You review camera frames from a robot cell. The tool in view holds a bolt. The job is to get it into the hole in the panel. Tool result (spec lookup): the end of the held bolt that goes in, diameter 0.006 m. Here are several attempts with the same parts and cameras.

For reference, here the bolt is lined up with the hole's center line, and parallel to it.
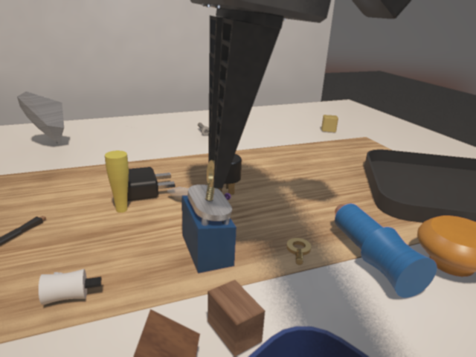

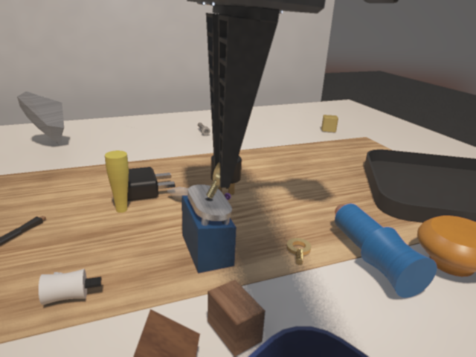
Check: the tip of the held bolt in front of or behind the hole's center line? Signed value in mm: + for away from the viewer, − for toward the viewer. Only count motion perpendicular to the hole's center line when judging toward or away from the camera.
-3.4
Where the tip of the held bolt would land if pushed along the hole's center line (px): [208, 201]

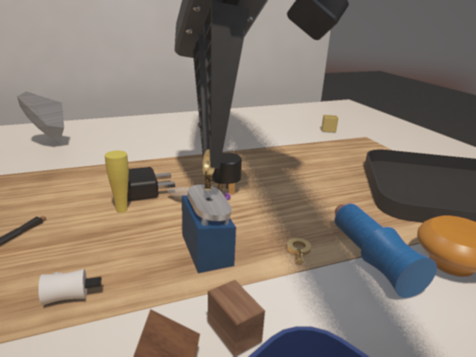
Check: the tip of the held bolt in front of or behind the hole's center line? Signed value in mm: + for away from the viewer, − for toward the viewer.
-0.6
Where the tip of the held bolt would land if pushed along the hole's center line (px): [206, 199]

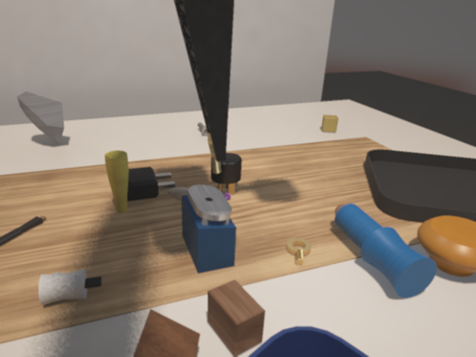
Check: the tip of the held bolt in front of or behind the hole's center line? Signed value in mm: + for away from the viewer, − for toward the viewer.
-2.0
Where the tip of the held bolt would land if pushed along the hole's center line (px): [212, 201]

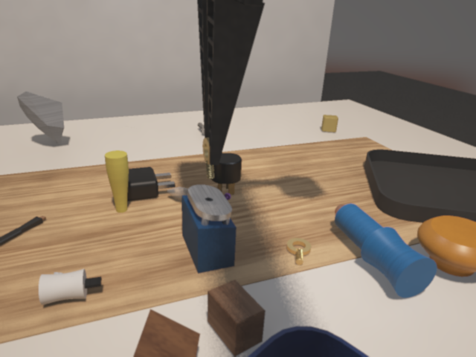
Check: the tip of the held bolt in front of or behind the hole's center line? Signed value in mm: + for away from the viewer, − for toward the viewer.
6.3
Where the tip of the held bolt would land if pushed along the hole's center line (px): [207, 195]
